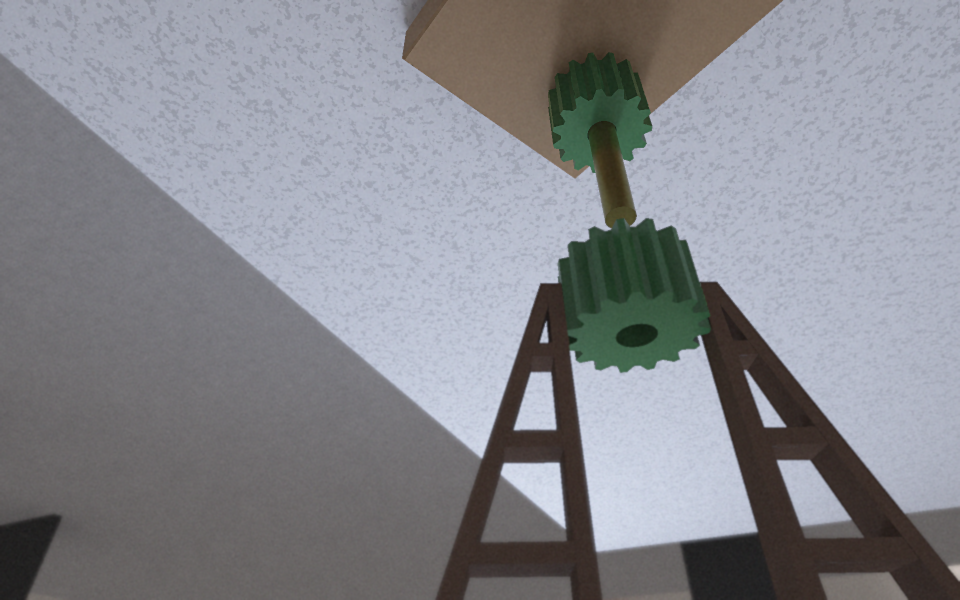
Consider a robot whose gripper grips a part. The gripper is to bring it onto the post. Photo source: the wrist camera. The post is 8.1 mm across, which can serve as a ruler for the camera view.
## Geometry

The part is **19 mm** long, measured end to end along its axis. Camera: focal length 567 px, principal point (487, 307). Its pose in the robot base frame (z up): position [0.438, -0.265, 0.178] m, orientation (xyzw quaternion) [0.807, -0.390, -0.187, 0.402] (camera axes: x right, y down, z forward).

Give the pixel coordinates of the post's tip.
(620, 218)

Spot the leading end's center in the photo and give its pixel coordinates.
(621, 264)

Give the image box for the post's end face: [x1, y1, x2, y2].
[604, 206, 636, 229]

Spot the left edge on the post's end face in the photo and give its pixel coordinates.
(605, 222)

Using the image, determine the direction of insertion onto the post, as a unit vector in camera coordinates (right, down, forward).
[-0.01, -0.79, 0.61]

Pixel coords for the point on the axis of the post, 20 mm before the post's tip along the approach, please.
(633, 278)

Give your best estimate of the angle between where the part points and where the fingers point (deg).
1

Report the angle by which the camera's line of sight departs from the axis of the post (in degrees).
45

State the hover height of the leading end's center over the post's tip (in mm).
21.5

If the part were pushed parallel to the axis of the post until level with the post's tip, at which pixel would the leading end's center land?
(608, 199)

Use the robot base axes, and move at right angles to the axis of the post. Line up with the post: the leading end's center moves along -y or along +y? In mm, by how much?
7.3 mm -y

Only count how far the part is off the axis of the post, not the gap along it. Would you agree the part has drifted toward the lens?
Yes

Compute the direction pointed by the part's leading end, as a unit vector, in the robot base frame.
[0.00, 0.00, -1.00]

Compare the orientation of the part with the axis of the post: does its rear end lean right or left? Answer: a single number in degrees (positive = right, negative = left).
0

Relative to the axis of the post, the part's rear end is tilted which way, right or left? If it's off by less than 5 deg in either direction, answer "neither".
neither

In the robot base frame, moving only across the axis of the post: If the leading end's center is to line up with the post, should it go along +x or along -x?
-x

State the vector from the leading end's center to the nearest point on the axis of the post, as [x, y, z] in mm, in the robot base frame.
[-2.3, -7.3, 0.0]

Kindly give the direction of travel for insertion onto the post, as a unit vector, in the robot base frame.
[0.00, 0.00, -1.00]
